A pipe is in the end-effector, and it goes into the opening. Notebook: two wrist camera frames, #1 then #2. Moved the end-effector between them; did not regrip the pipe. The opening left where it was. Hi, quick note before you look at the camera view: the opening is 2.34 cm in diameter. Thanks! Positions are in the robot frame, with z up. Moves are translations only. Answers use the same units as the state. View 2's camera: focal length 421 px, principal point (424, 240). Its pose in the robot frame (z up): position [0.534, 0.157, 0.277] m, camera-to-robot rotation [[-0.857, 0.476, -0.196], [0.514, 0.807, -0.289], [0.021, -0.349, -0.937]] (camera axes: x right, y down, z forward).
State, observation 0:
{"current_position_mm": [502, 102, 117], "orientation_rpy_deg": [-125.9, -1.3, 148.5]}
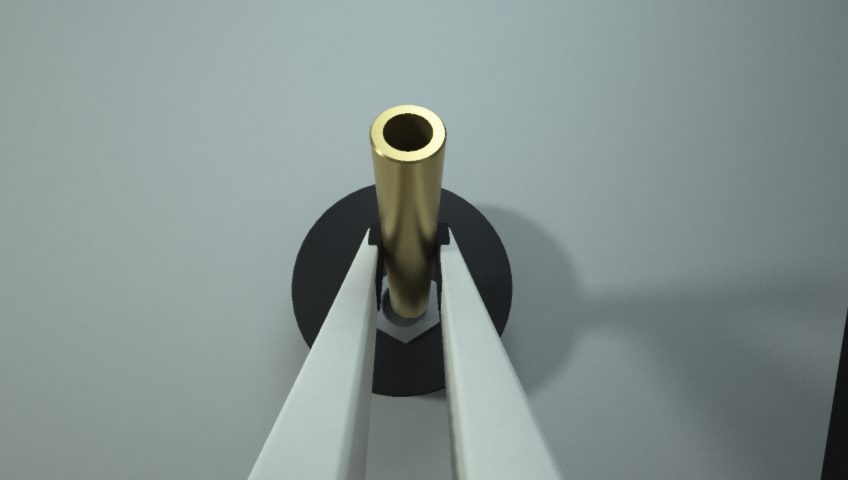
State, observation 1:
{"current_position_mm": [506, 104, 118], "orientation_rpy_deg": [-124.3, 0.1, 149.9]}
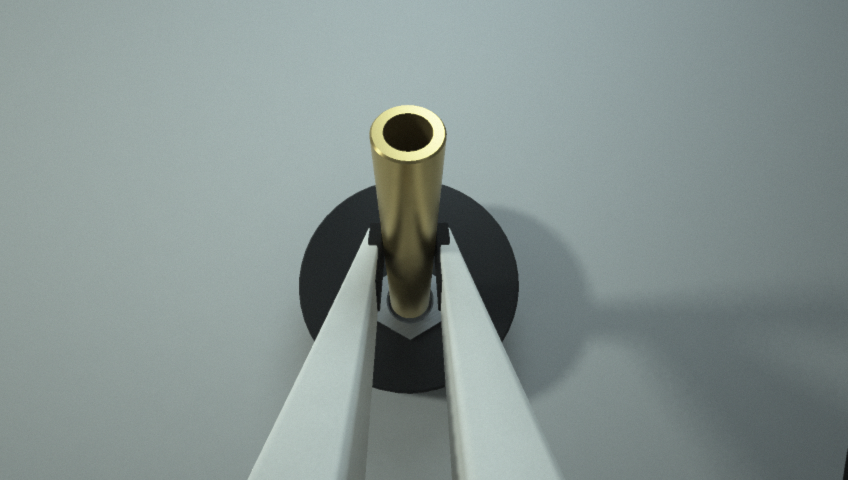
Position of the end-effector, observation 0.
[502, 102, 117]
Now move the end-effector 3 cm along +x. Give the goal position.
[536, 104, 118]
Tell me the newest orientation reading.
[-124.3, 0.1, 149.9]
